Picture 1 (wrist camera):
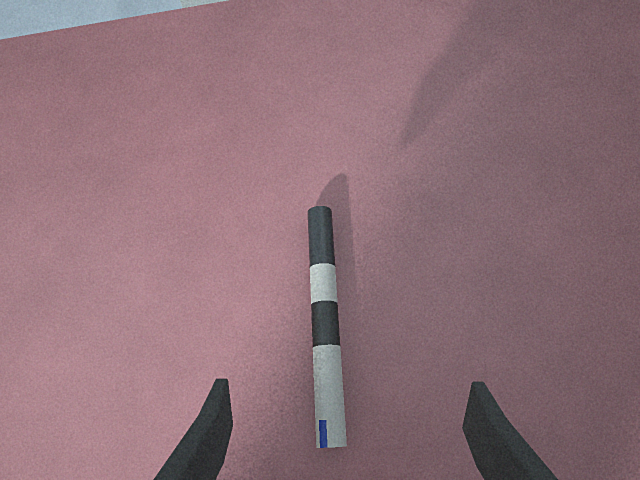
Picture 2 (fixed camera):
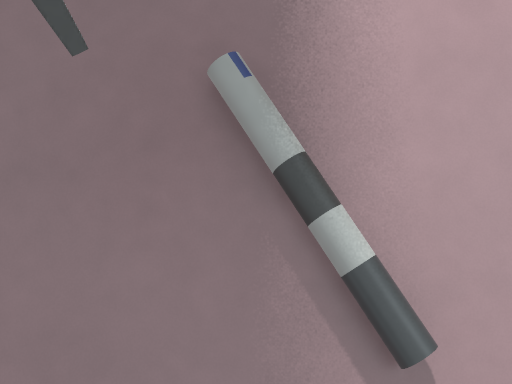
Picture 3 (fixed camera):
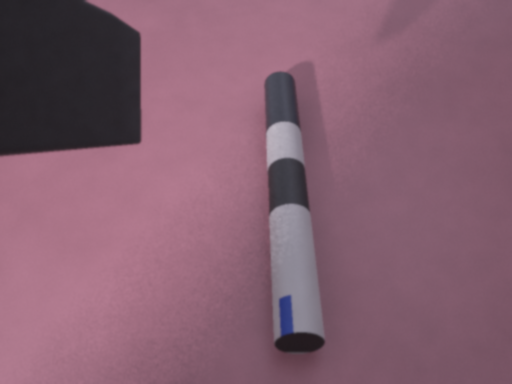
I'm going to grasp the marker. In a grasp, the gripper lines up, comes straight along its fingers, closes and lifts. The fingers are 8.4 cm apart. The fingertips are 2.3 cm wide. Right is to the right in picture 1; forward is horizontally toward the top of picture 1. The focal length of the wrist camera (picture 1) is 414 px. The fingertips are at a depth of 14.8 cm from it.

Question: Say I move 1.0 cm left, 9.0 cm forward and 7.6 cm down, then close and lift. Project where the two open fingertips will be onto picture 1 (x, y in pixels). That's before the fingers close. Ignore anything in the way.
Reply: (252, 254) and (389, 255)

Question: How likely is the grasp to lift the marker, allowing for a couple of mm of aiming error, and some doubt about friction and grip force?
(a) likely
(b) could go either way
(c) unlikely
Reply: a

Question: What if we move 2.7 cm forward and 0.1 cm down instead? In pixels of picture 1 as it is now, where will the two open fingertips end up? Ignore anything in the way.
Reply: (237, 327) and (455, 330)

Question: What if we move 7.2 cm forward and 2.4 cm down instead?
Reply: (254, 245) and (428, 247)

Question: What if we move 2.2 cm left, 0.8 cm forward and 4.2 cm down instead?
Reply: (201, 390) and (385, 393)

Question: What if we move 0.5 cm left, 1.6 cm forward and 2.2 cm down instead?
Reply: (232, 366) and (432, 369)

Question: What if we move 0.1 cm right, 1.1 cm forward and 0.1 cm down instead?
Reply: (235, 371) and (463, 374)
